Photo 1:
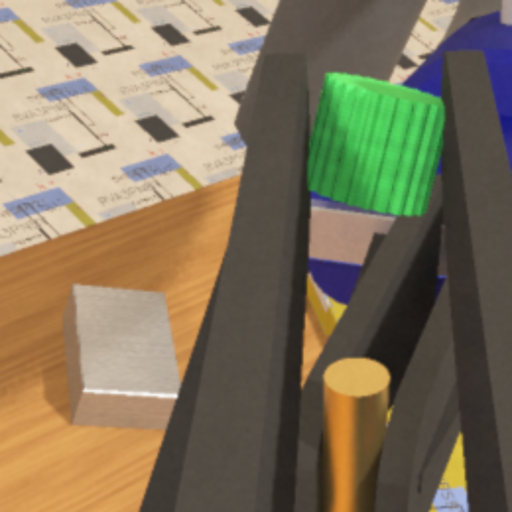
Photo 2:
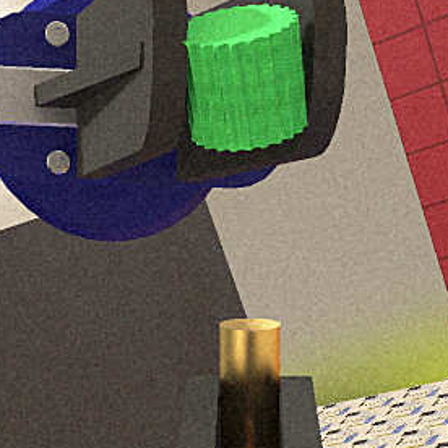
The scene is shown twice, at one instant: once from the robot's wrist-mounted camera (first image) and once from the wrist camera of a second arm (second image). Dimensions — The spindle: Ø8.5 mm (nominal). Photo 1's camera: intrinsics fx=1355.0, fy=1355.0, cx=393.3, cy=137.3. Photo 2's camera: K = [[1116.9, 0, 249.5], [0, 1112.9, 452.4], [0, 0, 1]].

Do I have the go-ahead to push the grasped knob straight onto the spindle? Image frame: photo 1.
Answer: Not yet. Swing the grasped knob's tail end 12° left and 17° closer to the camera, pivoting on its leading end. Then guide it straight on.
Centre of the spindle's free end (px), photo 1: (356, 376)
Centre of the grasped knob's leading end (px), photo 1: (363, 196)
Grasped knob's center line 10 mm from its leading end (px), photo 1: (383, 116)
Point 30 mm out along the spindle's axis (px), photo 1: (364, 170)
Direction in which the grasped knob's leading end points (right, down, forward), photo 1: [-0.24, 0.96, 0.14]
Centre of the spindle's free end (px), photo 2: (249, 324)
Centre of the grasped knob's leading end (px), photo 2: (249, 127)
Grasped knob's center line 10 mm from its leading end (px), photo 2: (238, 51)
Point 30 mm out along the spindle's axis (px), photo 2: (249, 99)
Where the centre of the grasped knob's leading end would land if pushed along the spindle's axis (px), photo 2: (249, 324)
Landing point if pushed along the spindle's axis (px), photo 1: (357, 376)
